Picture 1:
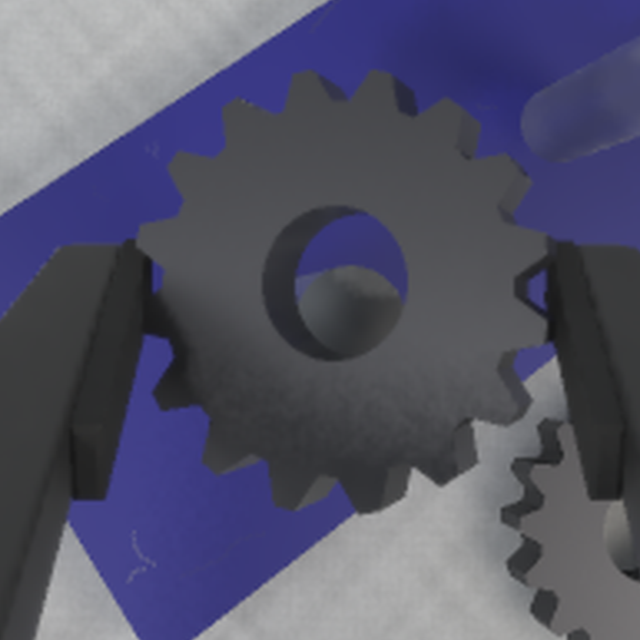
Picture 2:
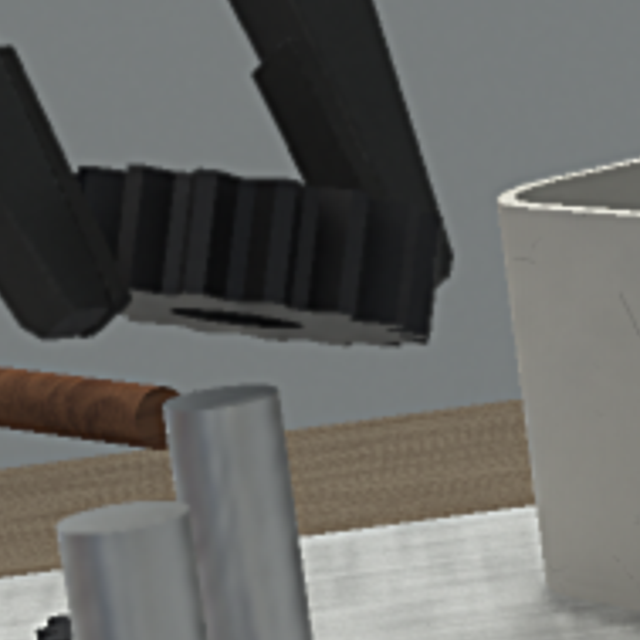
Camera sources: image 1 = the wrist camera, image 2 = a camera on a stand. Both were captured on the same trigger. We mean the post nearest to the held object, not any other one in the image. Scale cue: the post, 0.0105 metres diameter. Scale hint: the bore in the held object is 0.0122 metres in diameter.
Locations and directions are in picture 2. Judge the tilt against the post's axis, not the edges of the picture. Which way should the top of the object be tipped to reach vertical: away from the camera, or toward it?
toward
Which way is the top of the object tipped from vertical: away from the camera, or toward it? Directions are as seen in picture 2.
away
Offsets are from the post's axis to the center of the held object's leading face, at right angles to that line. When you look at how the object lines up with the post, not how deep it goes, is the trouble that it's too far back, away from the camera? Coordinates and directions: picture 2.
No
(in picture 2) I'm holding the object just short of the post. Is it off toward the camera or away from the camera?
It's off toward the camera.
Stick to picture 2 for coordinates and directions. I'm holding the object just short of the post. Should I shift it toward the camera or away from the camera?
I should shift it away from the camera.
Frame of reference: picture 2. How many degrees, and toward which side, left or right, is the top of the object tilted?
15 degrees, right
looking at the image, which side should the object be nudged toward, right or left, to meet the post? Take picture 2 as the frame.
left
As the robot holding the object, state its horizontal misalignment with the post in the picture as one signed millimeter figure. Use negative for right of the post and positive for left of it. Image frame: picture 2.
-2.4 mm
